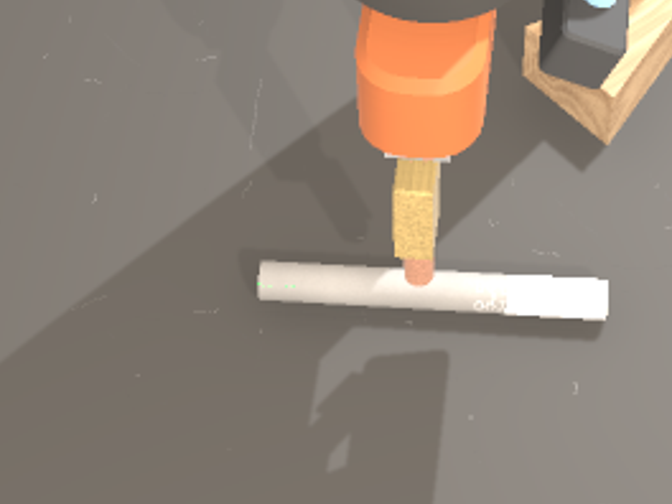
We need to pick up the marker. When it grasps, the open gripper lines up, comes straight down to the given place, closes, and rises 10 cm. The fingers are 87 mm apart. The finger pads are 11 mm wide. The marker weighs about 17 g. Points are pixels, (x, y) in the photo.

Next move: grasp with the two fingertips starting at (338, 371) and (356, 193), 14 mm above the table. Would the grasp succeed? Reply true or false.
false
